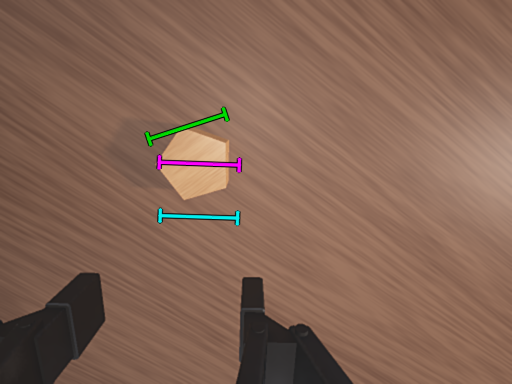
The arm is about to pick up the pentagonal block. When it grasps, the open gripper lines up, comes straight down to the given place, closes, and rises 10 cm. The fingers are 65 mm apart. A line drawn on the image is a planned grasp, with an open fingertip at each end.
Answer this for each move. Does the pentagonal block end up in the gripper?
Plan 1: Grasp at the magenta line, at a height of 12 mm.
Yes.
